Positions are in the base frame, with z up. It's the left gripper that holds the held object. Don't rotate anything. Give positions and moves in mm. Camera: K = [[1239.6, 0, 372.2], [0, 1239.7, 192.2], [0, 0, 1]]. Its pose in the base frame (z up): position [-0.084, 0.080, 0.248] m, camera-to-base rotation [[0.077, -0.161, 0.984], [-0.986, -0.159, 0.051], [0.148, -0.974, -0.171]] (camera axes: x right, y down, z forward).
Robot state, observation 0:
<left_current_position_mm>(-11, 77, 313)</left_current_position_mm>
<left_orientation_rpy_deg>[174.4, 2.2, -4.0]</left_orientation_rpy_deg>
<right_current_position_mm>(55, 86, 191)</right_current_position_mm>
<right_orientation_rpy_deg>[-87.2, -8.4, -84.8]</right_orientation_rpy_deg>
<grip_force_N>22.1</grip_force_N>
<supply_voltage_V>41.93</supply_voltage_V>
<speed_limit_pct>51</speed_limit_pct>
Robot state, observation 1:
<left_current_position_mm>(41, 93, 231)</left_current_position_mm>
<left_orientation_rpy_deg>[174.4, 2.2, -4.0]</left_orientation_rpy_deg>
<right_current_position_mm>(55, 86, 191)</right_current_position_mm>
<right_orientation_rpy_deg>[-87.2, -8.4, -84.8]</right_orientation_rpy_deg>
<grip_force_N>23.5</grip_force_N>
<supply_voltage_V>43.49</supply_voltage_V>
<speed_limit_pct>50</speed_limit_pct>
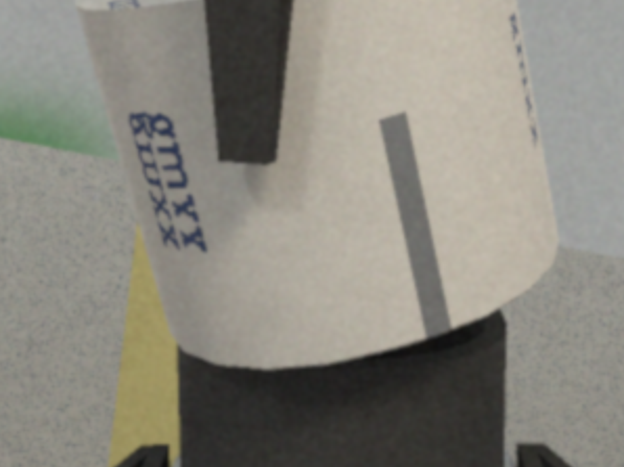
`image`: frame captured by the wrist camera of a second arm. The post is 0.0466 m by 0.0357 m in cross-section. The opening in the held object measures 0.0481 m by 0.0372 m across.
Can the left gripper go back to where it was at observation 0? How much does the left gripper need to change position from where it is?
(-52, -16, 82)
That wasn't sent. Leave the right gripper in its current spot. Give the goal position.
(55, 86, 191)
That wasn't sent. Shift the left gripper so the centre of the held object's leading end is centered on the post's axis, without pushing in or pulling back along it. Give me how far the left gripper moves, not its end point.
(7, 1, 0)
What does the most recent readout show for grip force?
23.5 N
